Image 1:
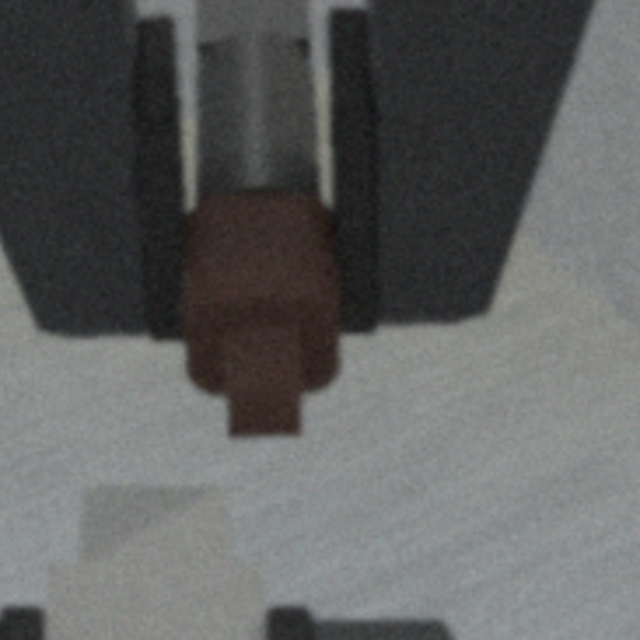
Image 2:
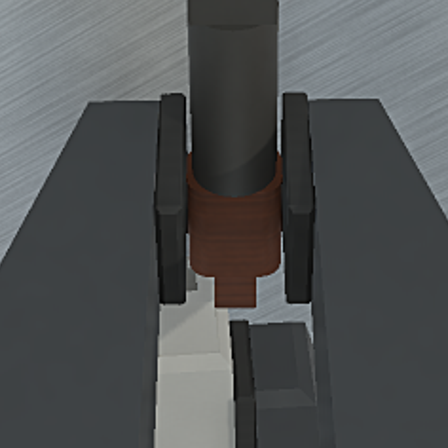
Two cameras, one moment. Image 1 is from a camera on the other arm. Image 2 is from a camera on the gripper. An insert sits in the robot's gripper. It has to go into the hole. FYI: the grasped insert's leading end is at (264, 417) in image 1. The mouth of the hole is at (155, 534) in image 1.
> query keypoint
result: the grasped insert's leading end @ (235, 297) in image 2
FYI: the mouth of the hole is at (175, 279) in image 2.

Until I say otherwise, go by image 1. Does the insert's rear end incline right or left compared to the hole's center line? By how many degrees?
Right, 1°
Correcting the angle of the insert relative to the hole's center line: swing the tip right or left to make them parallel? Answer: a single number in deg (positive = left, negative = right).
-1
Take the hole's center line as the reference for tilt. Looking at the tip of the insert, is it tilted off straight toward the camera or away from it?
Away
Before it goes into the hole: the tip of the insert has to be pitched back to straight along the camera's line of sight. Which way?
Toward the lens
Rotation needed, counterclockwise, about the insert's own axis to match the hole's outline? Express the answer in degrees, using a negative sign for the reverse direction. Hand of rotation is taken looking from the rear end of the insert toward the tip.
3
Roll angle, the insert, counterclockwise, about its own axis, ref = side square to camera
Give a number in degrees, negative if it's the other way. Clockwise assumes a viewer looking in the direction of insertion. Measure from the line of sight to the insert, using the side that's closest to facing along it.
-1
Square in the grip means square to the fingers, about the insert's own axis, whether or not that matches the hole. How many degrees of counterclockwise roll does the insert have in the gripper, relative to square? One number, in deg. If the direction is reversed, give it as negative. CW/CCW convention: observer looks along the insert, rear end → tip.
0
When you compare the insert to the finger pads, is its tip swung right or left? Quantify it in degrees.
0°
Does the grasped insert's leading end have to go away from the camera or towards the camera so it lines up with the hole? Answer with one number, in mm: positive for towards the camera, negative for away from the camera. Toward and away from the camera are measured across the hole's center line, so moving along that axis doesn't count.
-6
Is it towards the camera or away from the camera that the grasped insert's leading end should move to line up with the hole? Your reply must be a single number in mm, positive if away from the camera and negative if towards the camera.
6
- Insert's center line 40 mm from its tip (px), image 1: (254, 53)
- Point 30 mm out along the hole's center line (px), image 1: (155, 245)
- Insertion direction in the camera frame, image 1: [0.00, 0.59, -0.81]
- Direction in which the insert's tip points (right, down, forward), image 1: [-0.01, 0.61, -0.79]
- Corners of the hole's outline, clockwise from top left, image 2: (154, 270), (196, 267), (197, 289), (154, 292)
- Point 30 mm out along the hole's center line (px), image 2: (160, 47)
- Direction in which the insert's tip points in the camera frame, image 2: [0.01, 0.79, 0.61]
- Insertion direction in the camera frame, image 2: [0.03, 0.81, 0.59]
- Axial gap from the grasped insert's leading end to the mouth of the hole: 3 mm
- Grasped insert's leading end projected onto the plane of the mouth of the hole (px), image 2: (236, 317)
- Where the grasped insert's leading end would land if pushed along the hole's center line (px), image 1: (266, 448)
